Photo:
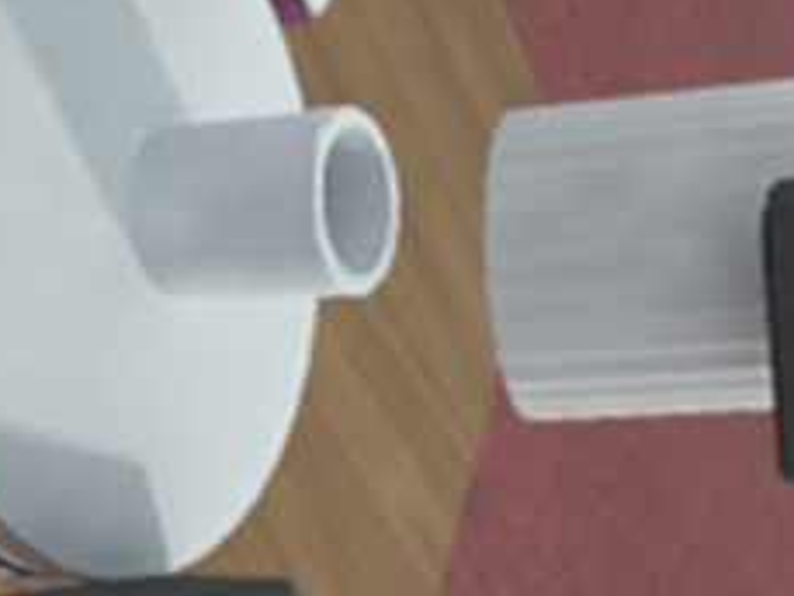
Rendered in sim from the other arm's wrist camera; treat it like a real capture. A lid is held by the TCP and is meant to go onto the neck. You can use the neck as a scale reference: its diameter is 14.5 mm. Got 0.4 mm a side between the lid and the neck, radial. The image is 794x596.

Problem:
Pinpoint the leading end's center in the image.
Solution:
(522, 267)

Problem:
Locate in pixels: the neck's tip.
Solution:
(358, 201)

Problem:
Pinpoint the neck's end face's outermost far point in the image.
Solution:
(398, 200)

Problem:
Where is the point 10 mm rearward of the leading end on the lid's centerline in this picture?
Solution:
(678, 254)

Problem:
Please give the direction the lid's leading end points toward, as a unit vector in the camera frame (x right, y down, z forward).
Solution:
[-0.95, 0.04, 0.32]

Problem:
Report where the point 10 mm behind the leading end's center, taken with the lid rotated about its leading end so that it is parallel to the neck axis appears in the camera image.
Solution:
(672, 260)

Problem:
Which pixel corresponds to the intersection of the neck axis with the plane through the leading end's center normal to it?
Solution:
(602, 184)

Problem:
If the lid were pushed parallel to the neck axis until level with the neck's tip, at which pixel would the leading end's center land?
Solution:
(257, 279)

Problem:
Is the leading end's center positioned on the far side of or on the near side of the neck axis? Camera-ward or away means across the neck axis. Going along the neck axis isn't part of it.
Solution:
Near side

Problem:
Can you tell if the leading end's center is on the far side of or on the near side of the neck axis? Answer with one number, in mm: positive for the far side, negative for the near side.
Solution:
-16

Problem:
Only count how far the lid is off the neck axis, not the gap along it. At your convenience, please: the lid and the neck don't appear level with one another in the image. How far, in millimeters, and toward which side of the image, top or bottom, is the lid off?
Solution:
Toward the bottom, 5 mm

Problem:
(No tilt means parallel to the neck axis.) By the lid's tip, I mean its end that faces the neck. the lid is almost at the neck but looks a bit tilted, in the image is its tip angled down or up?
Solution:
its tip is angled down.

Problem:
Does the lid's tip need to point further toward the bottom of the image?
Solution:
No

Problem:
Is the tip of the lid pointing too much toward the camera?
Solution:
Yes

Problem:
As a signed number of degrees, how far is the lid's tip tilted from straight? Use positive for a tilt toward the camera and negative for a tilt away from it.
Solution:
+10°
